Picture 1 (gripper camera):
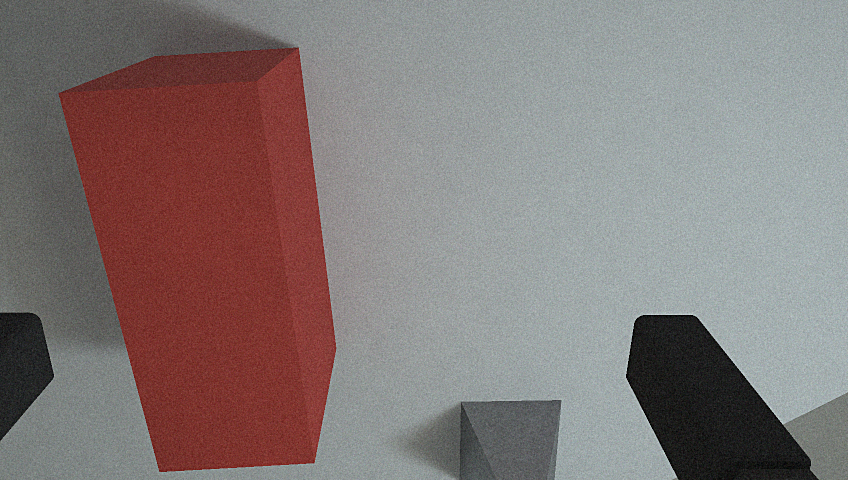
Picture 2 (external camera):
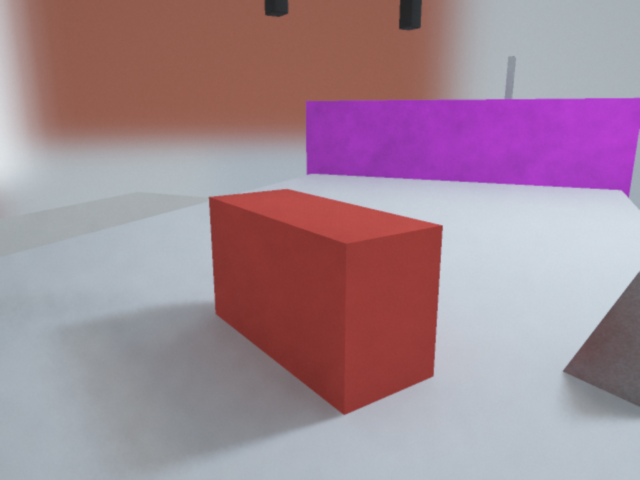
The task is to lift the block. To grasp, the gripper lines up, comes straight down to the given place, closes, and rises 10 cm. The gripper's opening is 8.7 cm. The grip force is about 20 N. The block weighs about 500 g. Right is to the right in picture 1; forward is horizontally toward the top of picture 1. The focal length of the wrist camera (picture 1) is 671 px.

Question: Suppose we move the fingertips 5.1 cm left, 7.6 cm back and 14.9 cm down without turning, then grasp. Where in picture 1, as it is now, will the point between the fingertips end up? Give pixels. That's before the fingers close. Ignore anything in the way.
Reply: [257, 313]

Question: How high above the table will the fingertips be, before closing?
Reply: 2.8 cm

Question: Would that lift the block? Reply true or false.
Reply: true

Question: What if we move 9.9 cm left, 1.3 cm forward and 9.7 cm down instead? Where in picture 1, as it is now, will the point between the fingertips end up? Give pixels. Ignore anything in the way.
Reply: [11, 119]

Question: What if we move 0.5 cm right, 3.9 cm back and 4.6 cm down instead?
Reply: [389, 385]

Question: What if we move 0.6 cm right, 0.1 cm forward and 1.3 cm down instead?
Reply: [384, 300]

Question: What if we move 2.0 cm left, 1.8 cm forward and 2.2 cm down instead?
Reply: [234, 185]

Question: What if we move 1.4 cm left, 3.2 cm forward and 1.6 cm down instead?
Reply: [253, 112]

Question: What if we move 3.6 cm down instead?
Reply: [359, 250]
